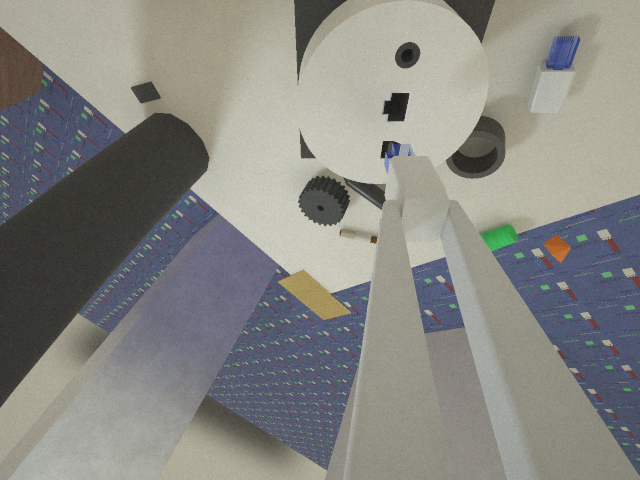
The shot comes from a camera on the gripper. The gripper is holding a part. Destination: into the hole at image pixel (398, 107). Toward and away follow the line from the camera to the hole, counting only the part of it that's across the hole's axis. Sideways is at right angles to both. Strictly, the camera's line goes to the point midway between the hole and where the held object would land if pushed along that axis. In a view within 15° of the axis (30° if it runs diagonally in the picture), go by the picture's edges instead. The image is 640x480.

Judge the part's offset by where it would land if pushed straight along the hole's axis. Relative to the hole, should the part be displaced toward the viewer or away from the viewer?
Toward the viewer
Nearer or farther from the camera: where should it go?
nearer
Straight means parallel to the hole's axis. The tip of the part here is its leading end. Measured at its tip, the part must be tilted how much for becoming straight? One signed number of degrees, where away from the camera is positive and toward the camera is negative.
-6°
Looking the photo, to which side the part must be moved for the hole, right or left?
Right
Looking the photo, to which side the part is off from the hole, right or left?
Left
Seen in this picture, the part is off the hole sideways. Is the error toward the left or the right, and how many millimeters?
Toward the left, 5 mm
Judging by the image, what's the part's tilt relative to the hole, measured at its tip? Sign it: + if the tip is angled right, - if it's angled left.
-3°
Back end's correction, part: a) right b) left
b
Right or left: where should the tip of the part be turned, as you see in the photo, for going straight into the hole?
right
